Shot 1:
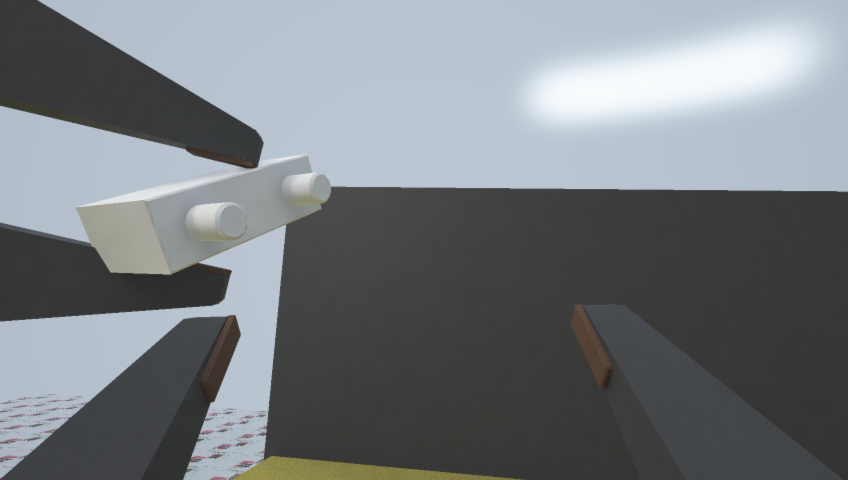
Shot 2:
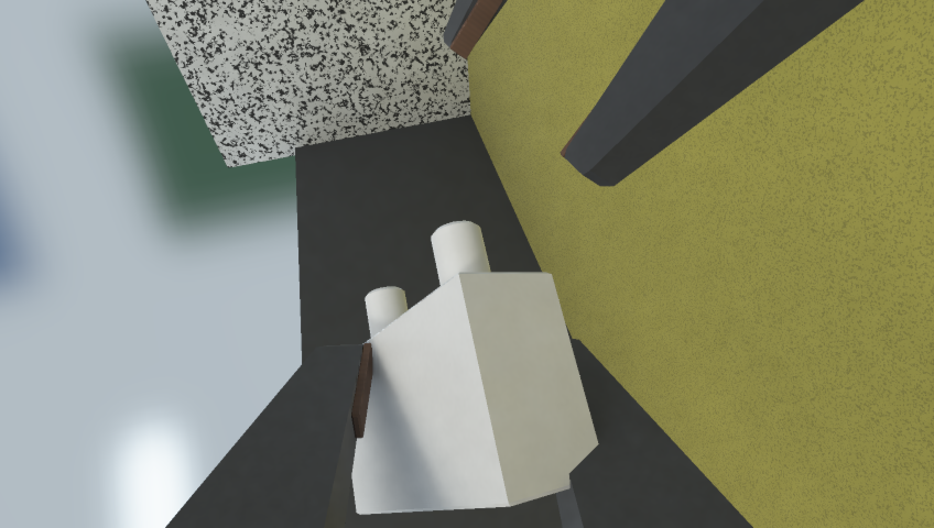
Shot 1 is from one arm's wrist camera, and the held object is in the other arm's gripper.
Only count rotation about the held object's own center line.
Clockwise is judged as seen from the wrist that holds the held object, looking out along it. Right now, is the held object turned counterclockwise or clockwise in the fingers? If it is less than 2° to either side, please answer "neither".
clockwise
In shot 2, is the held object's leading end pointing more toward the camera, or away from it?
away
